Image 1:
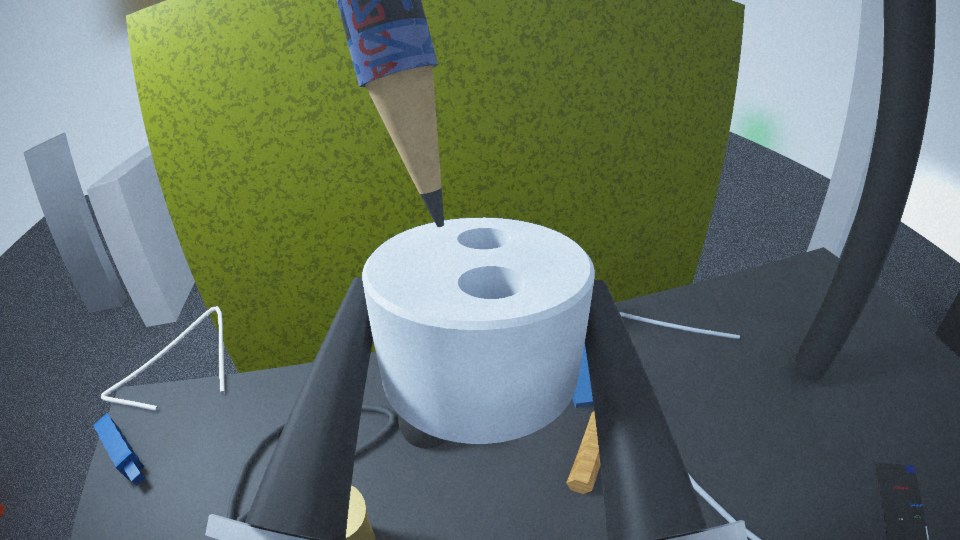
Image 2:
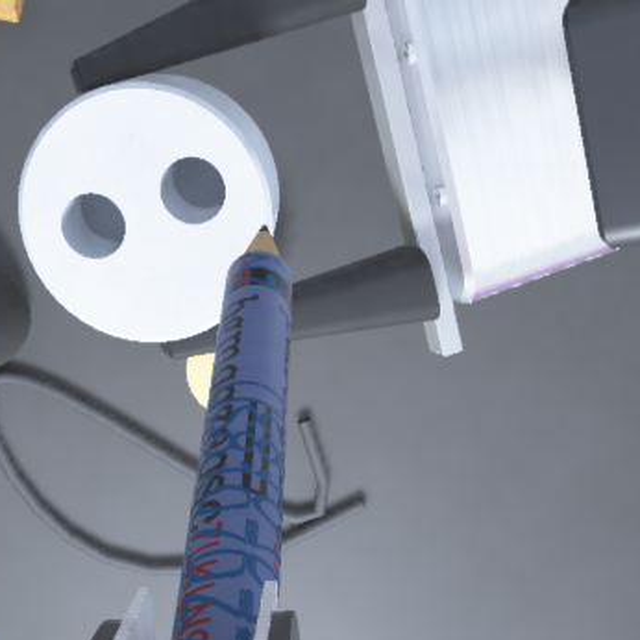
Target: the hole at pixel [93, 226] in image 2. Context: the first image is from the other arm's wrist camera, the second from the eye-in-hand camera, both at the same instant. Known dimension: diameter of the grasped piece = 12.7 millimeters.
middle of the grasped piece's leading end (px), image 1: (440, 226)
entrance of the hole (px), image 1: (484, 238)
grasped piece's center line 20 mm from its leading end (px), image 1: (408, 110)
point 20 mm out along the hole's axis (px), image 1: (483, 167)
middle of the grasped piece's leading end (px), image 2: (264, 226)
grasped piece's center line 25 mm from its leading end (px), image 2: (259, 279)
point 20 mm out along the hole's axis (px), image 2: (74, 243)
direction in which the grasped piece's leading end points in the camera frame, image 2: [0.01, -0.60, 0.80]
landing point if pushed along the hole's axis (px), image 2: (269, 211)
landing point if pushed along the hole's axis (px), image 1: (446, 321)

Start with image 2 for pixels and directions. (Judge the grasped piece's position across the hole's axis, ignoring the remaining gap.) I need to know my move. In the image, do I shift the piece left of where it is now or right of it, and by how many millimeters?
Left of it, 40.2 mm

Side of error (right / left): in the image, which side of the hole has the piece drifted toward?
Right

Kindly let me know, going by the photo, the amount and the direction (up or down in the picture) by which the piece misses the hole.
Up, 3.5 mm

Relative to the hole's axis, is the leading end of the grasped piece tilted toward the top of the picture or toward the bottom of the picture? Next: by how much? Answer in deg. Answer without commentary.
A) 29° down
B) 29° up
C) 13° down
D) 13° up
D

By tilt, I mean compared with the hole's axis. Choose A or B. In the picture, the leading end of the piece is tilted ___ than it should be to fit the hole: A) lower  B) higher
B

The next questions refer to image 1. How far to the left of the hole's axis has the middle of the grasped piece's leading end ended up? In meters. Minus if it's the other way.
0.0090
